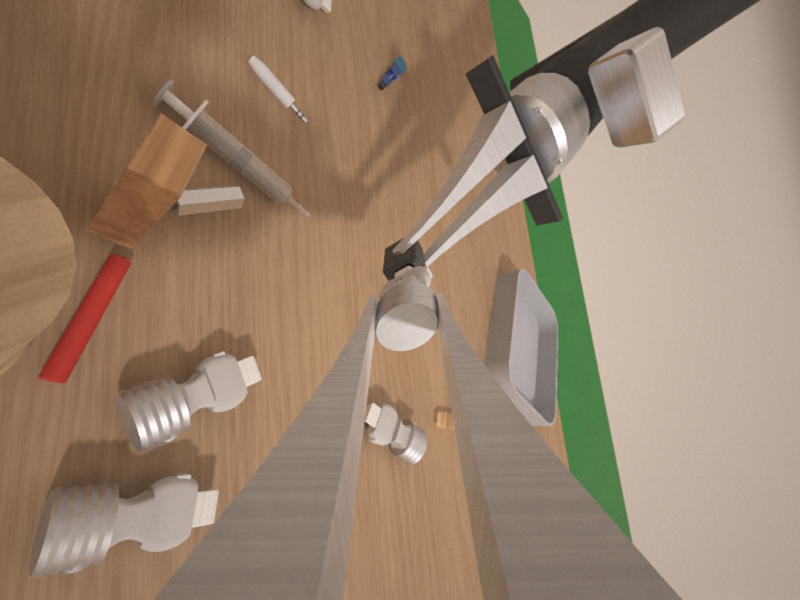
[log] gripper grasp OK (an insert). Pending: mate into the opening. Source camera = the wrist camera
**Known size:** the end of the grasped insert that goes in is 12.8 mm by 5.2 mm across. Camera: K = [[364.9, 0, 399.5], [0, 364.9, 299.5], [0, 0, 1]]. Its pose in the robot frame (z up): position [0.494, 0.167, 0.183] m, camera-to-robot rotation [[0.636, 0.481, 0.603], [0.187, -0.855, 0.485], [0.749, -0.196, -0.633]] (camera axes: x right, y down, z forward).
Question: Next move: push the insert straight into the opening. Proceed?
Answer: Yes. It's lined up and straight, so guide it straight in.
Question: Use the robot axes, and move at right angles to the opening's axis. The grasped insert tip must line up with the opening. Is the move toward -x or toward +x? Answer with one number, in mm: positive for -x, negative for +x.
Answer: 0
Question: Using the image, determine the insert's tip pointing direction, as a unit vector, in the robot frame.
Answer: [0.33, 0.81, -0.49]
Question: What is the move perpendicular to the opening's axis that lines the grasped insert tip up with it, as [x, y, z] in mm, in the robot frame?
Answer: [0.1, 0.1, 0.2]
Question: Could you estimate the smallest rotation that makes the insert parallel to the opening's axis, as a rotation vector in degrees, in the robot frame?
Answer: [0, 0, 0]
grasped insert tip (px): (404, 273)
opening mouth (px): (404, 271)
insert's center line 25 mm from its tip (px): (405, 294)
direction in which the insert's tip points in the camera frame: [0.00, -0.43, 0.90]
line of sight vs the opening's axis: 21°
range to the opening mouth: 18.3 cm
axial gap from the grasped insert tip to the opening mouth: 3 mm
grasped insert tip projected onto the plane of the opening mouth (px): (404, 271)
